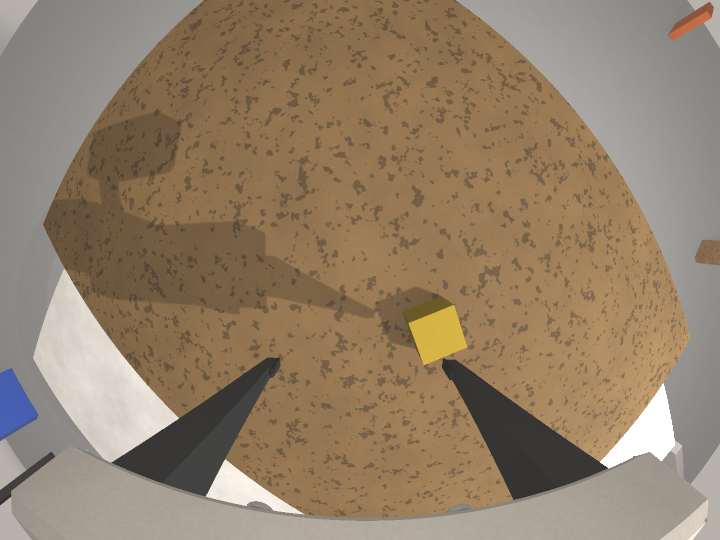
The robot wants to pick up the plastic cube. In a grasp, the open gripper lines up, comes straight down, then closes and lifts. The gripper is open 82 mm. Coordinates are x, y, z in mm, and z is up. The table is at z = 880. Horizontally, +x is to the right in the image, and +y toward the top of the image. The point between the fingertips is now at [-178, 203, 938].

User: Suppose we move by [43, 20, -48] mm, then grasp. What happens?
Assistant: It slips out as the fingers close.

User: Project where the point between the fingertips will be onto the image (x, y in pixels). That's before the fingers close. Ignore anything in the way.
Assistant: [428, 304]

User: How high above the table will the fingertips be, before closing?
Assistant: 10 mm

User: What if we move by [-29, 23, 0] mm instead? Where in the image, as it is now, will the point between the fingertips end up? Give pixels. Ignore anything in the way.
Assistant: [301, 319]

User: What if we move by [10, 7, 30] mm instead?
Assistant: [385, 378]

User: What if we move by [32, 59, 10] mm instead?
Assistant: [435, 246]
